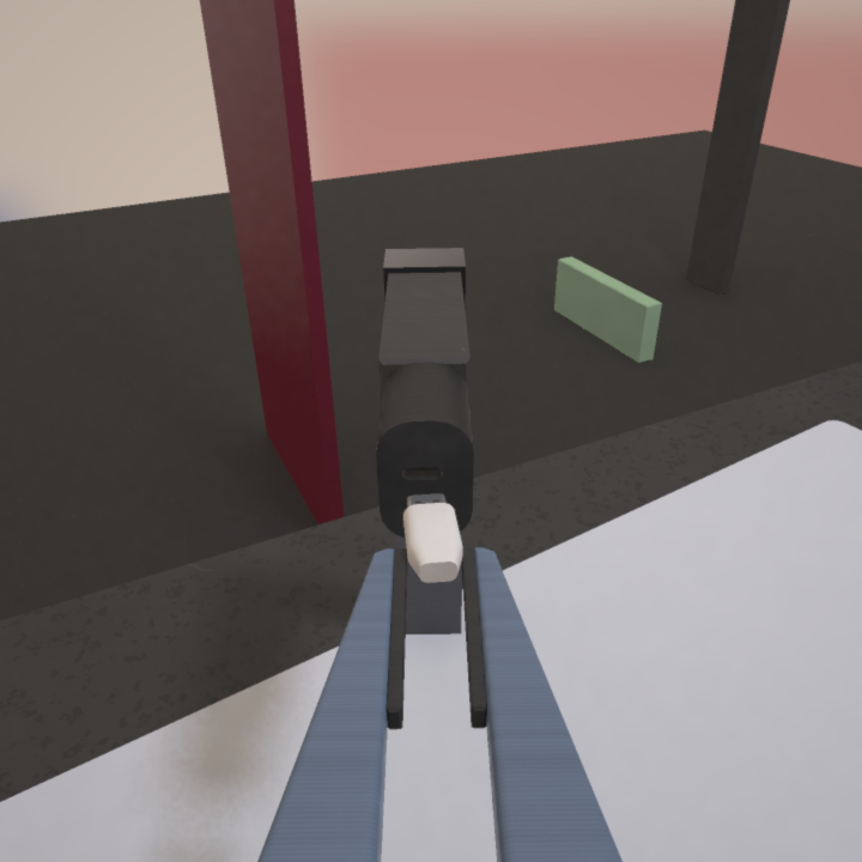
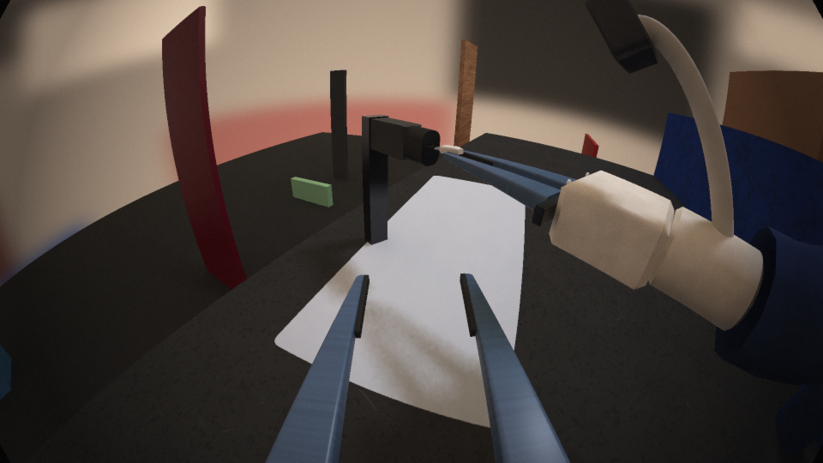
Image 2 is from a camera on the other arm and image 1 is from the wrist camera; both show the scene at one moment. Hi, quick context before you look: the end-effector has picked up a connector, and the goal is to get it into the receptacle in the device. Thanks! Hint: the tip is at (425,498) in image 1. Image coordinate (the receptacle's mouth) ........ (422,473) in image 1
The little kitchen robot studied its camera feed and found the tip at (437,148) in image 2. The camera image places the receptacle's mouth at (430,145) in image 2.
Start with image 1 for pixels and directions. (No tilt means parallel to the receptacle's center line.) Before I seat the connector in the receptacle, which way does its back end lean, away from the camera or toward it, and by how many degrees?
Toward the camera, by 6 degrees.

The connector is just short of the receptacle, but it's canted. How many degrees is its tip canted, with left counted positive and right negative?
+5°

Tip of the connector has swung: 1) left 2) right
1

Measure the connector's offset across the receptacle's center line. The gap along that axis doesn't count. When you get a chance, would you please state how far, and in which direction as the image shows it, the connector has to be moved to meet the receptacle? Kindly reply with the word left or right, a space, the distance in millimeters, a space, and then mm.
left 0.7 mm

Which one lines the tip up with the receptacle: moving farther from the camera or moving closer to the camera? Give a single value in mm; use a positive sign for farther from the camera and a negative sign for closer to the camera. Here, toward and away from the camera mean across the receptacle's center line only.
-0.8

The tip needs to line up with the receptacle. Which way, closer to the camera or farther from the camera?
Closer

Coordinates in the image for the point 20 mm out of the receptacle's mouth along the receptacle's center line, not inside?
(422,531)

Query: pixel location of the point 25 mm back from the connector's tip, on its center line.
(437,568)

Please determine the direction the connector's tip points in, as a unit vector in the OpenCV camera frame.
[-0.09, -0.44, 0.89]

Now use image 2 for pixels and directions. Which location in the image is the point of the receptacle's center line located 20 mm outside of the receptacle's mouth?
(446,150)

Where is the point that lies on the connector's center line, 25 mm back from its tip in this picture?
(459,151)

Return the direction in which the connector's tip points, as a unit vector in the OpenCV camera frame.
[-0.68, -0.29, 0.67]

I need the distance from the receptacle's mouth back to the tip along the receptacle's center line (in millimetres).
8.3 mm

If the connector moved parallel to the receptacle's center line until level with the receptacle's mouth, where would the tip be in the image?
(431,146)

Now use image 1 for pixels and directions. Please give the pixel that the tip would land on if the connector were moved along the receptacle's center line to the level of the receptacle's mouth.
(425,476)
